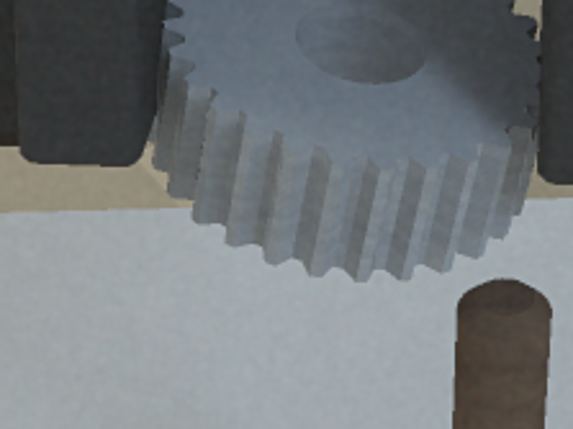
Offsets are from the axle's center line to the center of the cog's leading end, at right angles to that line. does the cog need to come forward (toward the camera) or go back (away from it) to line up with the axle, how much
back, 2 mm

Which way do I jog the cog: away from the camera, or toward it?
away

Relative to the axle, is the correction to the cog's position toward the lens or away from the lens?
Away from the lens

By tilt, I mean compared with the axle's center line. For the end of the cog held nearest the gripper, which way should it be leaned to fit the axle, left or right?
left

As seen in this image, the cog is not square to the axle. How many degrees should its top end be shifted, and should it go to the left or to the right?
9 degrees, to the left

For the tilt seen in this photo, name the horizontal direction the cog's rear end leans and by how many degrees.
Right, 9°

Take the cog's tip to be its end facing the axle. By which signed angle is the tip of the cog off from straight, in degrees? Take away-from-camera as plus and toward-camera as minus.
+2°

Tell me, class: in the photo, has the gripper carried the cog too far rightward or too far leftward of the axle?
It has carried it too far leftward.

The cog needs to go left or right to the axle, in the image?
Right

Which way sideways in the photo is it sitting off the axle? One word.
left
